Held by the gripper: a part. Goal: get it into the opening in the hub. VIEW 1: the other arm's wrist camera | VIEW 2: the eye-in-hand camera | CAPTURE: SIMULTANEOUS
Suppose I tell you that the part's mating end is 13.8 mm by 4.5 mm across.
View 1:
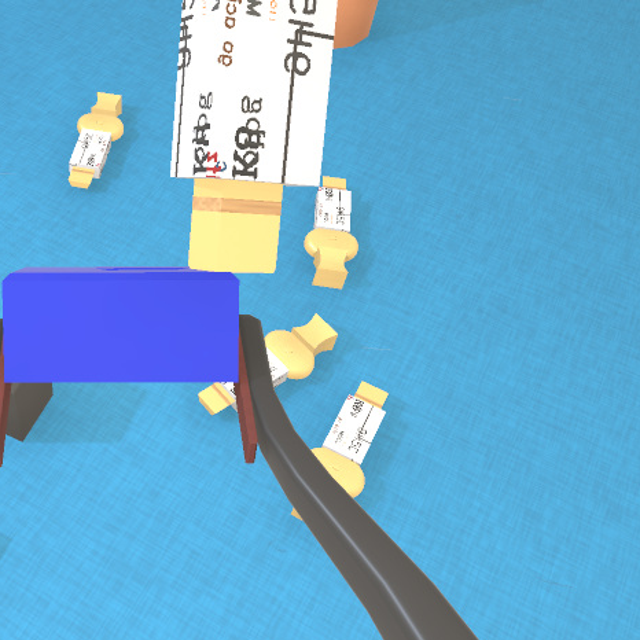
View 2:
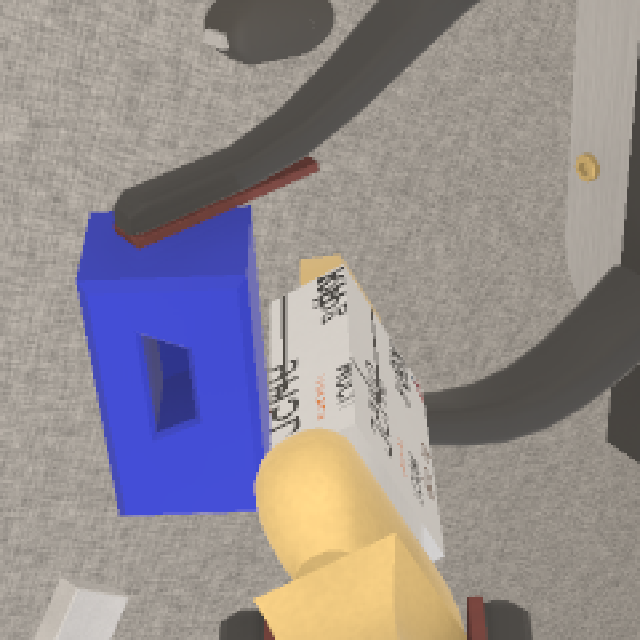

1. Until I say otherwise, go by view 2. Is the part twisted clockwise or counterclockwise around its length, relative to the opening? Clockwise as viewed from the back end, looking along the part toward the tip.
counterclockwise
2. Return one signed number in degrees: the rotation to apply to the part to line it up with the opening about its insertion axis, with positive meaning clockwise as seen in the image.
27
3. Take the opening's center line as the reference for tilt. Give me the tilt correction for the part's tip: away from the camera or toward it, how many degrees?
Toward the camera, 4°
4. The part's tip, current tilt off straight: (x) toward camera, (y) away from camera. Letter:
y
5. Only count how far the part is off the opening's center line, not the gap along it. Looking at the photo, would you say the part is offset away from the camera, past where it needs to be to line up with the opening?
No
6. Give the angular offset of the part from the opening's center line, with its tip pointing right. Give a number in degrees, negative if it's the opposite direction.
-1
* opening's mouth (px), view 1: (141, 269)
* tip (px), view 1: (237, 271)
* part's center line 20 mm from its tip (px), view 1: (249, 128)
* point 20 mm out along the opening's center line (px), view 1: (141, 150)
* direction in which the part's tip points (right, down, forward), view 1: [-0.06, 0.99, 0.15]
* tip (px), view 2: (344, 293)
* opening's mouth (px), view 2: (170, 387)
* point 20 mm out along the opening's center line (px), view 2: (158, 486)
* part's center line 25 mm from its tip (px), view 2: (352, 404)
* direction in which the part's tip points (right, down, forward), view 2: [-0.04, -0.66, 0.75]
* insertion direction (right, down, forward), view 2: [-0.02, -0.71, 0.71]
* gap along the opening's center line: 1 mm
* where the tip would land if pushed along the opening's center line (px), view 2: (344, 289)
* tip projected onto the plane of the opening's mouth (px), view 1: (237, 276)
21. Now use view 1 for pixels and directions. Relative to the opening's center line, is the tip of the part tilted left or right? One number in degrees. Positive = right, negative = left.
-4
